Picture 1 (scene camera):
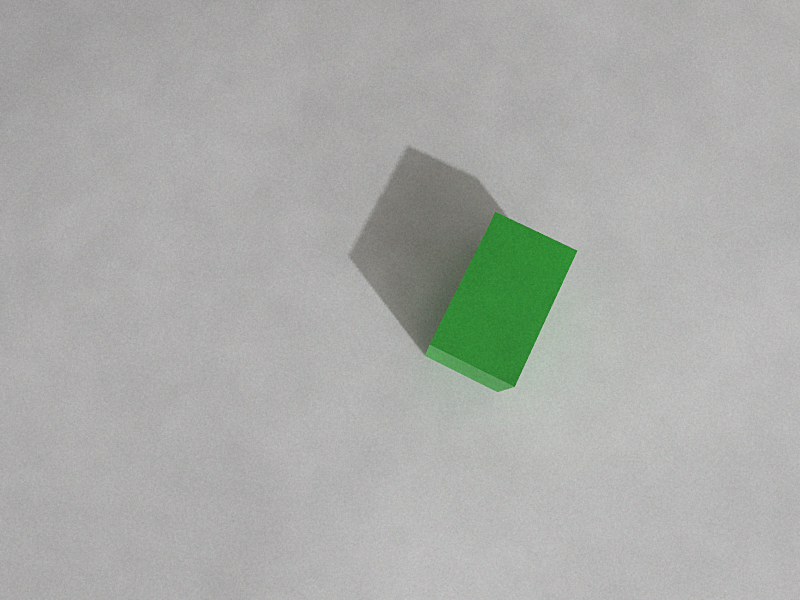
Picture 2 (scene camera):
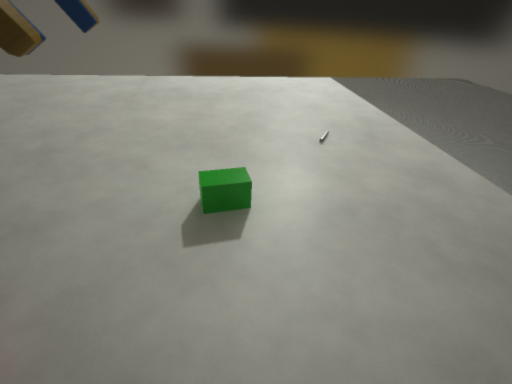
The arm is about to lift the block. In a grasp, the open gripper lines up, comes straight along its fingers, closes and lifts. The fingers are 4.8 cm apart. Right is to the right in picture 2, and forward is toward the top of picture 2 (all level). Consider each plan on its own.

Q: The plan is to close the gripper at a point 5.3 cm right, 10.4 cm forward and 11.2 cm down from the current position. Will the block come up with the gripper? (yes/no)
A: no

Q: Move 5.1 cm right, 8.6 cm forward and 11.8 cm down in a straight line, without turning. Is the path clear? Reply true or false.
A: false

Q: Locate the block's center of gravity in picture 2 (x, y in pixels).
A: (224, 189)

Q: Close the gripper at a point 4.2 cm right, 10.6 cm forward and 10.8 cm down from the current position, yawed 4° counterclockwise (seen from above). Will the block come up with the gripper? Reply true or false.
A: false

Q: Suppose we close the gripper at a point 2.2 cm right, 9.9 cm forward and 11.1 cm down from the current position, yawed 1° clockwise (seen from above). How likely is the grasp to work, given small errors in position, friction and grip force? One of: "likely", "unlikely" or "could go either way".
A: could go either way

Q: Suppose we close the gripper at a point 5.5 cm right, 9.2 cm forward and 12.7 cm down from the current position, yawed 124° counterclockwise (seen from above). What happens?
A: A finger catches its edge, and pushes it aside.
